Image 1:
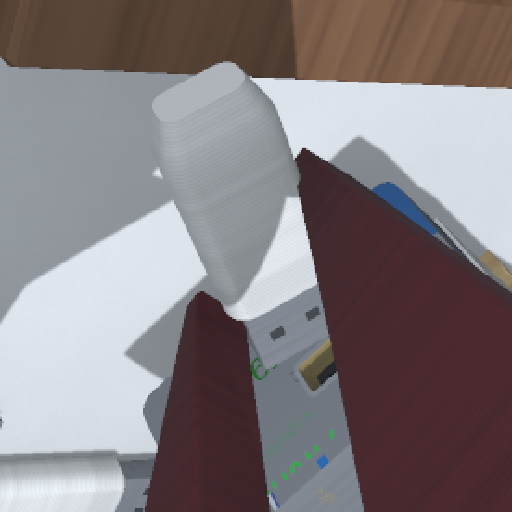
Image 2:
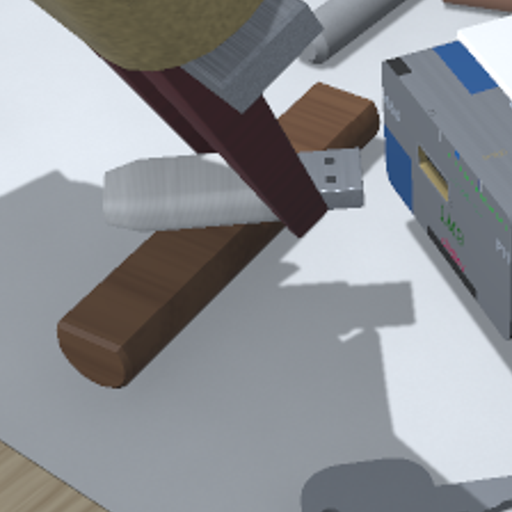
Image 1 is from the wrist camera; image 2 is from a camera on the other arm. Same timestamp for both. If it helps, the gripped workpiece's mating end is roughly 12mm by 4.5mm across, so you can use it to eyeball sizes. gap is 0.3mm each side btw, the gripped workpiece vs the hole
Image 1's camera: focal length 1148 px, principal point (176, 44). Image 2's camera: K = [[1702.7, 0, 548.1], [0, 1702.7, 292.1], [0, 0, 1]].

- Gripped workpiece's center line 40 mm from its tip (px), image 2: (138, 195)
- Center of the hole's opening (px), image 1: (336, 351)
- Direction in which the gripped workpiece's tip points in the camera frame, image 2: [0.99, -0.09, 0.10]
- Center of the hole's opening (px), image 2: (433, 173)
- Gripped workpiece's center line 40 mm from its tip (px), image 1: (212, 128)
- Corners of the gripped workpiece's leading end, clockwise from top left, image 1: (252, 348), (328, 305), (344, 327), (266, 371)
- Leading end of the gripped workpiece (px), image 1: (298, 337)
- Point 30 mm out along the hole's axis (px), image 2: (282, 219)
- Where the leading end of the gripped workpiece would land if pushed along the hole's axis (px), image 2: (433, 155)
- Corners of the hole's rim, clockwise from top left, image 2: (418, 143), (447, 181), (447, 202), (419, 164)
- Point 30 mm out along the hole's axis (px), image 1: (219, 267)
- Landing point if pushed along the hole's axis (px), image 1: (350, 374)
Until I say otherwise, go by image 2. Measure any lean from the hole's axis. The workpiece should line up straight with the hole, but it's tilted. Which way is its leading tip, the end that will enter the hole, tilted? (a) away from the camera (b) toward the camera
b
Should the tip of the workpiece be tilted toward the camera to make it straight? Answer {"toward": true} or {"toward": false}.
{"toward": false}
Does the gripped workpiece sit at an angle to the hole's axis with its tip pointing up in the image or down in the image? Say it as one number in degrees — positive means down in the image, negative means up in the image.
12
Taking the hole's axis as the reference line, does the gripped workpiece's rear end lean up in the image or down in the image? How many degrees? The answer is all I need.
Up, 12°
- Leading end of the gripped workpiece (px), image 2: (362, 177)
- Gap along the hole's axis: 0.0142 m
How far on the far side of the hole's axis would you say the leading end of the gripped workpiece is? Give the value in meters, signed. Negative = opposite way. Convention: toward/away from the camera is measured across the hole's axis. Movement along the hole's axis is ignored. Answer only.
-0.0030
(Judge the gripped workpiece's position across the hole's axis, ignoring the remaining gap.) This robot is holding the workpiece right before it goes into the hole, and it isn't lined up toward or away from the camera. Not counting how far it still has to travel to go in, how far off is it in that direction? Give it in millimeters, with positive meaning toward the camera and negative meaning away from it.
+3.0 mm
